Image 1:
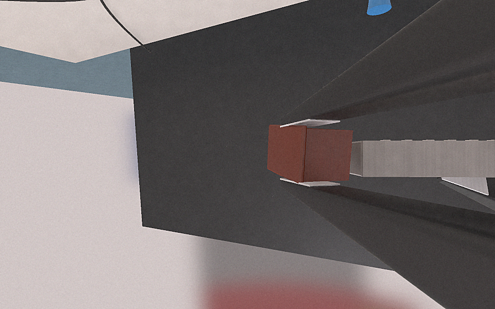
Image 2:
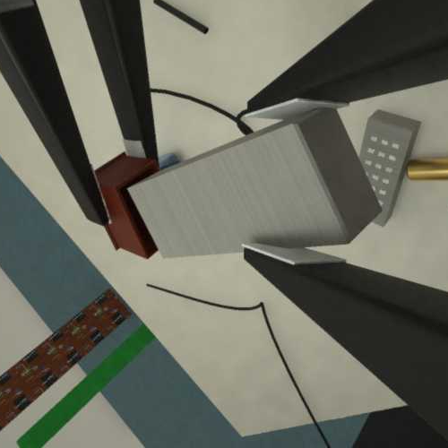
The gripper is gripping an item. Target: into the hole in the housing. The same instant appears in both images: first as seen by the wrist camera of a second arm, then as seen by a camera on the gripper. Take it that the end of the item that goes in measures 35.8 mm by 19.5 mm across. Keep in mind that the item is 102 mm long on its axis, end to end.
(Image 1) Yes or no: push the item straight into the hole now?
No. Tilt the item's rear end 19 degrees away from the camera, pivoting on its tip. Roll it 7 degrees counterclockwise, as seen from its rear end. Shift the item 4.2 mm up in the image and 2.5 mm away from the camera. Then slide it straight in.

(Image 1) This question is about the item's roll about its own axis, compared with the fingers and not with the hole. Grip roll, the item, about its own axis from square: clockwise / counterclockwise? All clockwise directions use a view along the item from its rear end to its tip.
counterclockwise
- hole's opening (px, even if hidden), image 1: (327, 151)
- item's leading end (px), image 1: (349, 158)
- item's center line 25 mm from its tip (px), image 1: (391, 158)
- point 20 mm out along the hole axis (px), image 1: (355, 151)
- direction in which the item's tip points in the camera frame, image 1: [-1.00, 0.00, 0.04]
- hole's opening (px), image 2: (151, 210)
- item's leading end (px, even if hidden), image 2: (160, 214)
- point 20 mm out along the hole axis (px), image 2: (177, 217)
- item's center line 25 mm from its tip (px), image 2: (189, 206)
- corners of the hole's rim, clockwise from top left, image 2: (119, 189), (153, 165), (180, 228), (149, 254)
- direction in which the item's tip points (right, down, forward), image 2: [-0.55, 0.19, 0.81]
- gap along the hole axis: 13.5 mm
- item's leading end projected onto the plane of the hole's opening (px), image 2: (143, 209)
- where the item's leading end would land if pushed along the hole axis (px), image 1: (330, 158)
